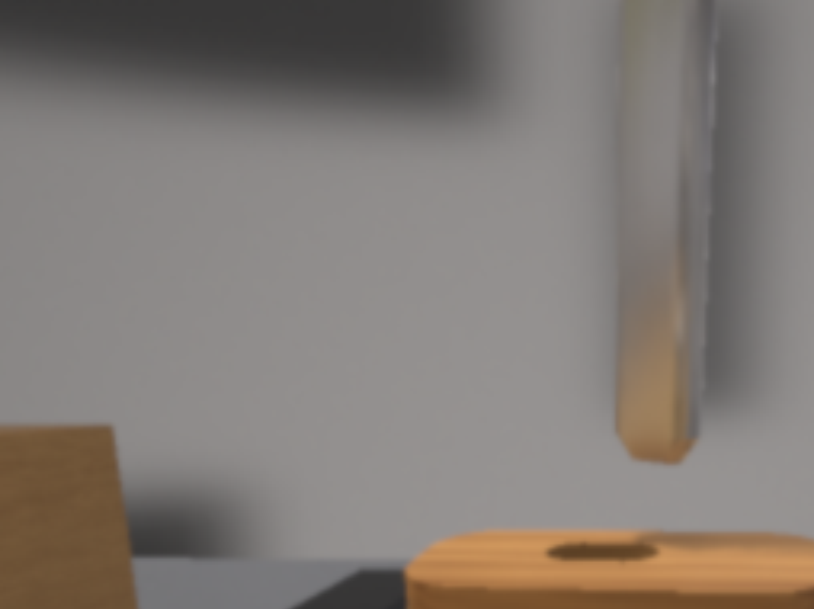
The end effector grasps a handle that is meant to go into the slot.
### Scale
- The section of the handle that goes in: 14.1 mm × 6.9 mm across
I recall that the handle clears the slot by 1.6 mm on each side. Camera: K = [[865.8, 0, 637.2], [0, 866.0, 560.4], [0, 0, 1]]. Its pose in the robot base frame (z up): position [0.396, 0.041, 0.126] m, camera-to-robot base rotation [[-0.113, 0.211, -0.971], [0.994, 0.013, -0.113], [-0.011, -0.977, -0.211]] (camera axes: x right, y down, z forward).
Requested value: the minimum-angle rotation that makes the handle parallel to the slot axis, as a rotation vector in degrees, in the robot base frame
[2, 0, 0]

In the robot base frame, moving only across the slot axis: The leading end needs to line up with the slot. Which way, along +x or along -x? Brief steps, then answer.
Move right ≈ -8.5 mm, along [-0.13, 0.99, 0.01]
Move to the far side ≈ -4.4 mm, along [-0.99, -0.13, 0.08]
x: -8.5 × -0.13 + -4.4 × -0.99 = 5.5 mm
=> +x

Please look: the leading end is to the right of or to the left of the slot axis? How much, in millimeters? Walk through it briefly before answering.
Leading end at (656, 460), slot at (602, 551)
Gap along the axis ≈ 13.0 mm
Pushed straight in, it lands at (657, 542)
Its miss has a component of 55.5 px right
Scale that way ≈ 6.5 px/mm
Offset = 55.5 / 6.5 = 8.5 mm
=> right, 8.5 mm

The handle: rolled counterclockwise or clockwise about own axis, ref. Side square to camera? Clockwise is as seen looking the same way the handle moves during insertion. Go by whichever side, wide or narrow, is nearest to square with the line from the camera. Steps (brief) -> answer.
Across its leading end, its midline runs from (633, 457) to (680, 463)
Square to the camera, that would run from (628, 459) to (684, 460)
So it's rolled about 34° clockwise
=> clockwise

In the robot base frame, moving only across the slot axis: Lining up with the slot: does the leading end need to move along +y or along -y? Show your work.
Move right ≈ -8.5 mm, along [-0.13, 0.99, 0.01]
Move to the far side ≈ -4.4 mm, along [-0.99, -0.13, 0.08]
y: -8.5 × 0.99 + -4.4 × -0.13 = -7.8 mm
=> -y

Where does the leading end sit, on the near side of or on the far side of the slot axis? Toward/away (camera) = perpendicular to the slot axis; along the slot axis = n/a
far side

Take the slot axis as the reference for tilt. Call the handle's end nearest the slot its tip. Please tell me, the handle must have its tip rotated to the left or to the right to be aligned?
To the right.

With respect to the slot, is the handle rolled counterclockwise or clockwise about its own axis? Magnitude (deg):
clockwise, 29 degrees

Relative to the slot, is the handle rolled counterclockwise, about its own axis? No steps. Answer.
no

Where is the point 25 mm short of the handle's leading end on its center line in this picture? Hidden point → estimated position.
(660, 287)

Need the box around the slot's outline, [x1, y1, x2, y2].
[545, 542, 659, 561]

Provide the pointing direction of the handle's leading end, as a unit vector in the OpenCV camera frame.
[-0.02, 0.96, 0.29]

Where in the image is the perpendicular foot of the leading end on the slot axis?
(599, 466)
